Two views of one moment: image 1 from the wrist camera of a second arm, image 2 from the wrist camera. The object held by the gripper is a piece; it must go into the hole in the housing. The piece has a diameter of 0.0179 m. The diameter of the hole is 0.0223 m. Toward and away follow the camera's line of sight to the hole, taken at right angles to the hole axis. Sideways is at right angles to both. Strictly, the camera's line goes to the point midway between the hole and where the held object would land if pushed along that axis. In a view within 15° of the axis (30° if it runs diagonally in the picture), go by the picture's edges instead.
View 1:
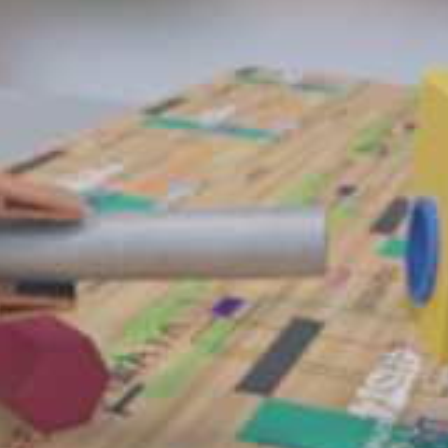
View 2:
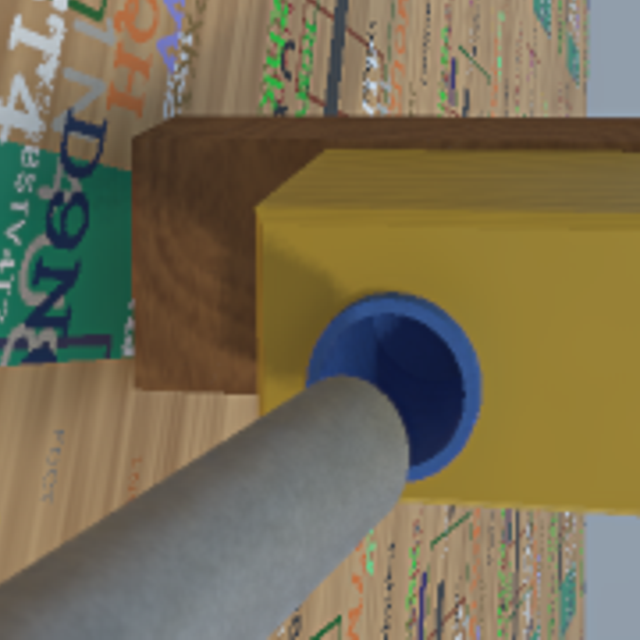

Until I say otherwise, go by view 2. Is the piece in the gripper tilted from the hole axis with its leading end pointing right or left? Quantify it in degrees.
11° right

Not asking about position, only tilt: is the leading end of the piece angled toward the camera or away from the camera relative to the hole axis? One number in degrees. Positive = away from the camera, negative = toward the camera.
5

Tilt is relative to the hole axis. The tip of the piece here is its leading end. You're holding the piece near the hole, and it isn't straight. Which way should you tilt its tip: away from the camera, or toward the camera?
toward

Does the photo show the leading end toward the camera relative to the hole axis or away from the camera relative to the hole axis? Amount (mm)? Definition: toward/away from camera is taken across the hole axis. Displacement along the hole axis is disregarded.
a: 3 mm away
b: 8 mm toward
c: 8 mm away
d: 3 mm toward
d
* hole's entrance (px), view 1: [416, 250]
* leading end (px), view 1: [325, 242]
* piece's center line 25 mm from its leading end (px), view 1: [225, 243]
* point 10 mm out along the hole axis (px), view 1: [377, 248]
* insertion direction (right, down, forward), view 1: [1.00, 0.04, -0.08]
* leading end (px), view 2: [343, 452]
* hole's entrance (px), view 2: [391, 390]
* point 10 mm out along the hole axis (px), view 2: [371, 425]
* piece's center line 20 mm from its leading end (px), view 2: [265, 516]
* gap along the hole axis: 23 mm
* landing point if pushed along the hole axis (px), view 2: [391, 370]
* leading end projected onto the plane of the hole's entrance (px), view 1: [414, 246]

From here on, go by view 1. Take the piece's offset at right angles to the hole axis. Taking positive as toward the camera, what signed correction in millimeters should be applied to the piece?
+3 mm
